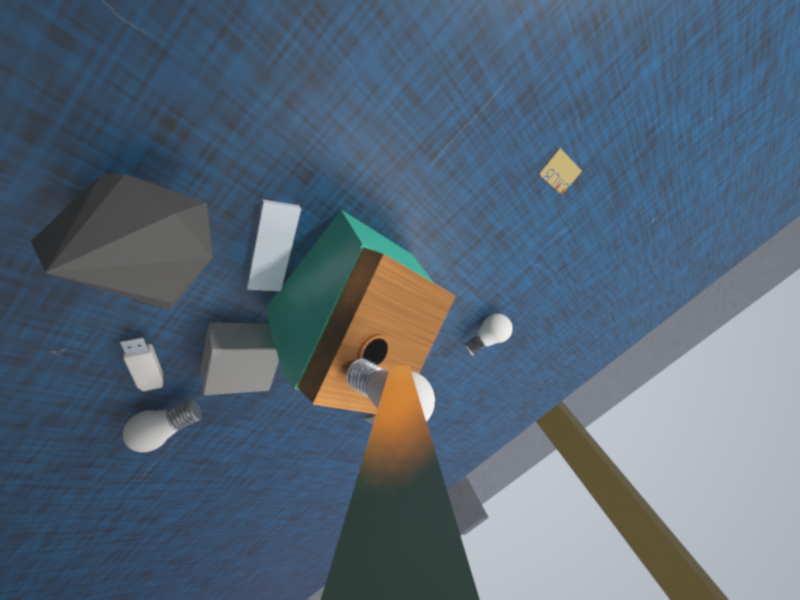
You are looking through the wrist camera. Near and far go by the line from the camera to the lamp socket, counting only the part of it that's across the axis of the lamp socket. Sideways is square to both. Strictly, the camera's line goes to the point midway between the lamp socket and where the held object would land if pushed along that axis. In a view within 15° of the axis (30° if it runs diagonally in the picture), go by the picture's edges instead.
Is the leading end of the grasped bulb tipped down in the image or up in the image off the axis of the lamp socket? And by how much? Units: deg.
6° down
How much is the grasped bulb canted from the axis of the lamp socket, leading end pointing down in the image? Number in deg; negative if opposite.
6
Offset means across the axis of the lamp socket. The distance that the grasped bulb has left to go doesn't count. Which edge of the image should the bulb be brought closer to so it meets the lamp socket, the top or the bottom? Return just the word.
top
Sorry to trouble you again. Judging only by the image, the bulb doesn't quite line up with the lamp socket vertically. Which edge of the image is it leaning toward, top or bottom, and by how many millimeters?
Bottom, 14.7 mm
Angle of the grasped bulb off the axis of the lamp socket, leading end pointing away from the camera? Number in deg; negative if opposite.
-7
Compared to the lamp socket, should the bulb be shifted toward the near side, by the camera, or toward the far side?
Toward the far side, 4.2 mm.
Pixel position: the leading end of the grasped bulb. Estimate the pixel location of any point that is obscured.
(356, 372)
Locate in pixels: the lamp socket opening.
(375, 352)
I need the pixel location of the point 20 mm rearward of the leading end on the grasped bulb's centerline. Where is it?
(383, 387)
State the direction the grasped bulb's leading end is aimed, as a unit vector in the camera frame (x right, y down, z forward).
[-0.74, -0.28, 0.62]
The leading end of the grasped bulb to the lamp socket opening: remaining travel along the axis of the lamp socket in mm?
1.3 mm
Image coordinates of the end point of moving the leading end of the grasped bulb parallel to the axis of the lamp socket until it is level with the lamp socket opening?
(355, 371)
